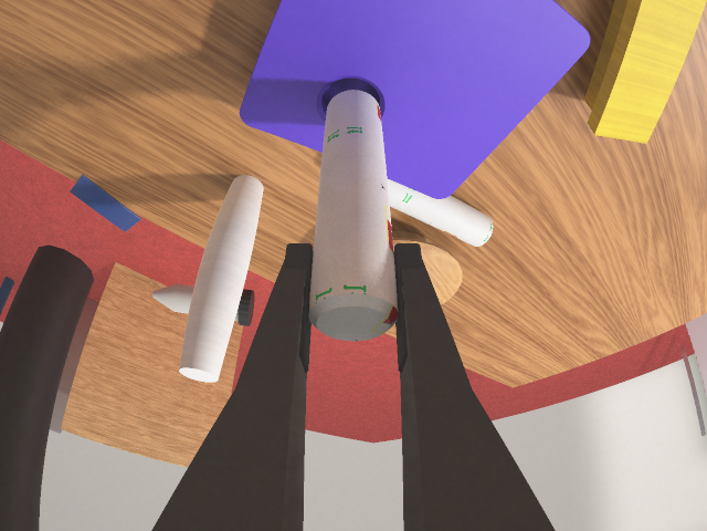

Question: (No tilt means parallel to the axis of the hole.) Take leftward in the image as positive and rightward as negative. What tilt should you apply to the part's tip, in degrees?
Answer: -2°
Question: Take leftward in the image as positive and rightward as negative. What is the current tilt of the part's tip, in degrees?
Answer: 2°
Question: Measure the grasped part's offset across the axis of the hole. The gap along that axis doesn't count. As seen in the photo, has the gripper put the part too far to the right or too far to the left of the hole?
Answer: It has put it too far to the right.
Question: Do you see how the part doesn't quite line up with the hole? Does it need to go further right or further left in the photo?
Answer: It needs to go further left.
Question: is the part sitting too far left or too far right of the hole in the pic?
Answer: too far right
